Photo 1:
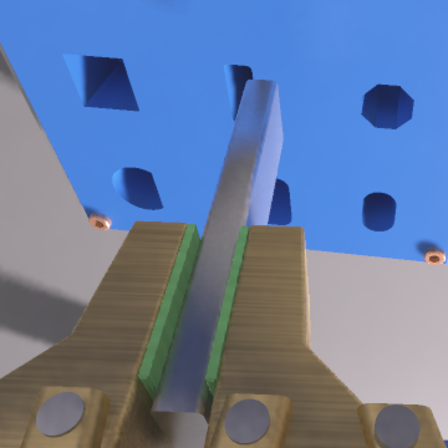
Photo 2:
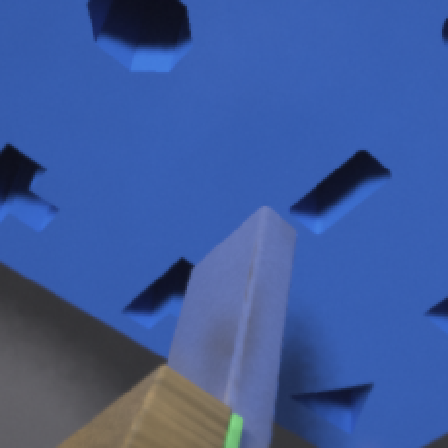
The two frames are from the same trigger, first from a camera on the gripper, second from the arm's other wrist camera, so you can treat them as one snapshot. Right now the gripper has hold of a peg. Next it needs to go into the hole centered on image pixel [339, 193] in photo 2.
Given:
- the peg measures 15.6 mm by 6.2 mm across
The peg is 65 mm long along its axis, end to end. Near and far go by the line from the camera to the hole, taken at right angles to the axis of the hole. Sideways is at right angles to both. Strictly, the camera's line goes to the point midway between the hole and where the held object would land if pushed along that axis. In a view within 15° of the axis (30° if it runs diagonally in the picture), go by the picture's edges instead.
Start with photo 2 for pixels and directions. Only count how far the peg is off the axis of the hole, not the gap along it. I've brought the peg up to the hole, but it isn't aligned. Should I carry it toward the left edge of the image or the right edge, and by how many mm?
The right edge, 12.6 mm

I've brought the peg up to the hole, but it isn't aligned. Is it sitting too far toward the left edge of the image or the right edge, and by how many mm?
The left edge, 12.6 mm

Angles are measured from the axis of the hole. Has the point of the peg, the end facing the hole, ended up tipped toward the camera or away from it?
Away from it

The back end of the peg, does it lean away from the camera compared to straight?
No

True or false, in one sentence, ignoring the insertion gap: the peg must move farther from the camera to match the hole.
True, it must move farther from the camera.

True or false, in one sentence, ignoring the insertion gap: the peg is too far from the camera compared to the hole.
False, it is not too far from the camera.

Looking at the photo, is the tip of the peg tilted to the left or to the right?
To the right.

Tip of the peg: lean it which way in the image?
Left
